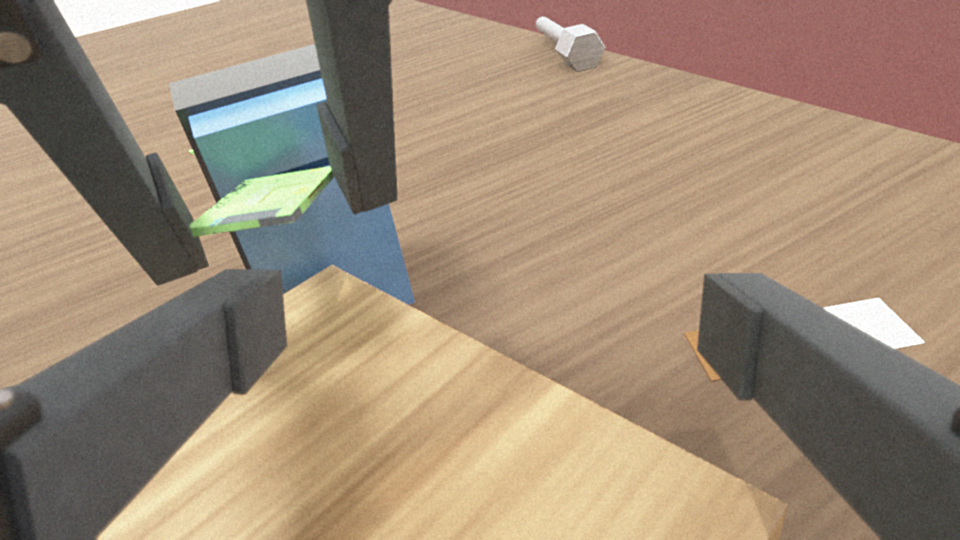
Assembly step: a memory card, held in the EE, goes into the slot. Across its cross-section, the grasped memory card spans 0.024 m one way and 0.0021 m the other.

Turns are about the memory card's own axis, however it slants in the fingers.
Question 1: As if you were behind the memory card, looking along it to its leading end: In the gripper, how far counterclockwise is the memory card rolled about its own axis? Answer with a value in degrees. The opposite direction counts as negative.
-3
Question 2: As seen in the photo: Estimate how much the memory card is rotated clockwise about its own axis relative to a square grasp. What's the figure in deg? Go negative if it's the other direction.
3
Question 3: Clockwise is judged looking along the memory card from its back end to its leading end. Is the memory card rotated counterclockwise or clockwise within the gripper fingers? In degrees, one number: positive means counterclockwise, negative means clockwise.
-3
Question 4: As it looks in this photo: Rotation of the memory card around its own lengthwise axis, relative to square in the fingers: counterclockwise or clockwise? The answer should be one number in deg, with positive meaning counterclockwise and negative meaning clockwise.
-3
